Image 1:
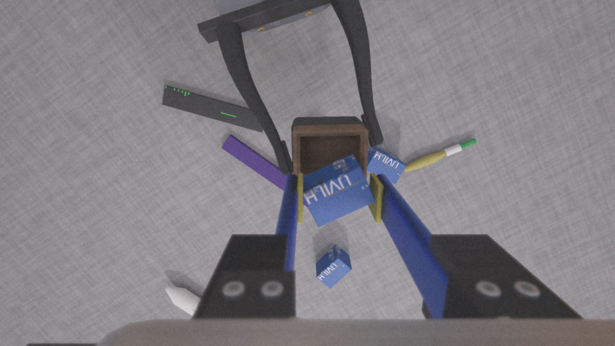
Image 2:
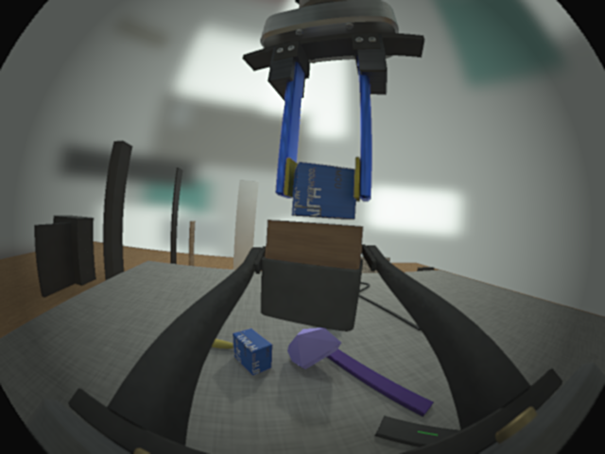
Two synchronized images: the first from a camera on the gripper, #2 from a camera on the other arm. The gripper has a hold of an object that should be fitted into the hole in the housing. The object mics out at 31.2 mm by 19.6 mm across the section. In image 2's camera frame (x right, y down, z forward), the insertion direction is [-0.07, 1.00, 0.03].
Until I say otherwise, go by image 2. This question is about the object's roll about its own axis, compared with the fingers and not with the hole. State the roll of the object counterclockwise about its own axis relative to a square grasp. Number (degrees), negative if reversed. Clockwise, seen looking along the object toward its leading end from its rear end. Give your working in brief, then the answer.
Across its leading end, its midline runs from (294, 215) to (347, 219)
Square in the fingers, that would run from (295, 216) to (349, 219)
So it's rolled about 27° counterclockwise
=> 27

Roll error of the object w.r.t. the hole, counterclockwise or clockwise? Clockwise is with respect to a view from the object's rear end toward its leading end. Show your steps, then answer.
Across its leading end, its midline runs from (294, 215) to (347, 219)
Matched to the hole, that would run from (295, 216) to (349, 219)
So it's rolled about 25° counterclockwise
=> counterclockwise

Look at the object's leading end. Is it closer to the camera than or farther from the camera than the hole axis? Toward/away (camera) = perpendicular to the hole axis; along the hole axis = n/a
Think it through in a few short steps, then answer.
Image 2: leading end at (321, 217), hole at (319, 222)
Image 1: leading end at (334, 180), hole at (330, 155)
Let g be the gap along the axis, d the offset away from image 2's camera, and s the offset to the right in image 2
s ≈ 1.0 mm
In image 2 it looks 2.8 mm out along the axis: 1.0 g + 0.01 d = 2.8
In image 1 it looks 13.9 mm out along the axis: 0.25 g + 0.97 d - 0.06 s = 13.9
Solving: g = 2.7 mm, d = 13.7 mm
=> farther
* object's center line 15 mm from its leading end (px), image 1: (336, 189)
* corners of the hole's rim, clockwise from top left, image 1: (299, 137), (361, 135), (359, 174), (300, 175)
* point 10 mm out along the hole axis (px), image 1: (331, 160)
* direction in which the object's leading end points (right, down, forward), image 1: [0.00, -0.29, 0.96]
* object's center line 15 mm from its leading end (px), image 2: (323, 190)
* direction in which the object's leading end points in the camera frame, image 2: [-0.07, 1.00, 0.03]
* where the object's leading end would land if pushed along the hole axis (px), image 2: (321, 222)
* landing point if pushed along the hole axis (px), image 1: (333, 179)
